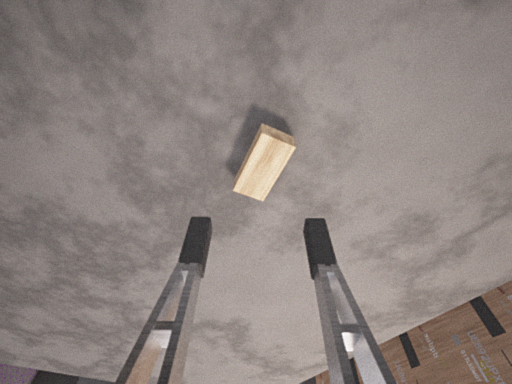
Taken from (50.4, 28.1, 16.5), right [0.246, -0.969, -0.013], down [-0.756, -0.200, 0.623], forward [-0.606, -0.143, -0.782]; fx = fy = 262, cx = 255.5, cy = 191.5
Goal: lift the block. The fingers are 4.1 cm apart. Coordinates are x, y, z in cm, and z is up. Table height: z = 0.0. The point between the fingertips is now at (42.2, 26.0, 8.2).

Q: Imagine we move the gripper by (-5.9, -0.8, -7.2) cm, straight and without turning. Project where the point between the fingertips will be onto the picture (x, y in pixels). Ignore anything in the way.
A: (250, 212)

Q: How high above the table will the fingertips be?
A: 1.0 cm

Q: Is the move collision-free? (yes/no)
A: yes
